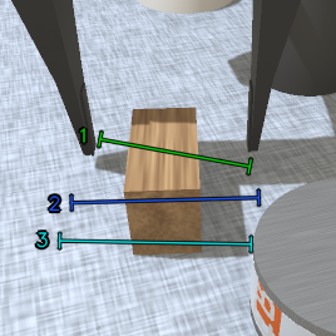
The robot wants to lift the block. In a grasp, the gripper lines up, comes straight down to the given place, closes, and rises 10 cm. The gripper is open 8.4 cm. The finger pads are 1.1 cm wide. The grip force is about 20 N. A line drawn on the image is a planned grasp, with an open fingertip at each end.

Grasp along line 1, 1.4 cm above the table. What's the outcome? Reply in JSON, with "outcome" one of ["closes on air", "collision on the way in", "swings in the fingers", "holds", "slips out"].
{"outcome": "holds"}
